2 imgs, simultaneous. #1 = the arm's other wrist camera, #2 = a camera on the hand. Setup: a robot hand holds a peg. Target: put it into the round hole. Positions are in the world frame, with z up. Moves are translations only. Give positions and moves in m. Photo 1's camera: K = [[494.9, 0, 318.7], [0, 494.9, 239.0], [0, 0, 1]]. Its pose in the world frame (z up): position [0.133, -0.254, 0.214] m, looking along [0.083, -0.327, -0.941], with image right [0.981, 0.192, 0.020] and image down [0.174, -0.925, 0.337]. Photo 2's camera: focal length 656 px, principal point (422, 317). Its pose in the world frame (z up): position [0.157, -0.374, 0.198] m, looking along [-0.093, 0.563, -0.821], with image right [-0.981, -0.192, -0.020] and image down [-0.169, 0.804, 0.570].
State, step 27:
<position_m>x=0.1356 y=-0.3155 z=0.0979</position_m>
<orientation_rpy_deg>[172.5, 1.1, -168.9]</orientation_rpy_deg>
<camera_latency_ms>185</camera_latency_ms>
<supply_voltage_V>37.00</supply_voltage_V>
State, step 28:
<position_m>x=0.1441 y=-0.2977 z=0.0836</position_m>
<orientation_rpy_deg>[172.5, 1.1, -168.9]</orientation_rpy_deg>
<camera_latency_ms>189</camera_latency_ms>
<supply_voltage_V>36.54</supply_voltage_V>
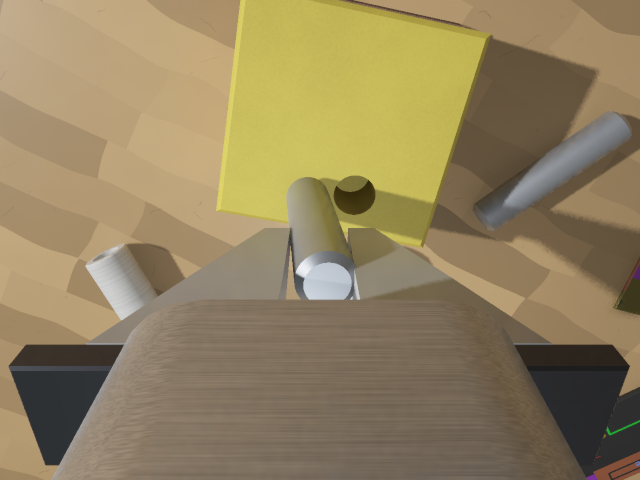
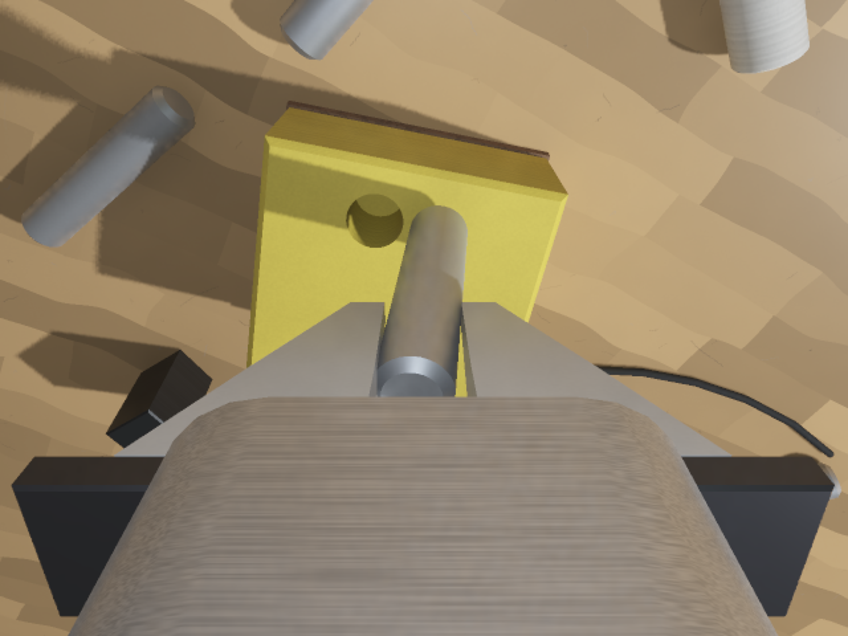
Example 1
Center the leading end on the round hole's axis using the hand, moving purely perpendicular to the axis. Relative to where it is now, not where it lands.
x=0.0168 y=0.0023 z=0.0002
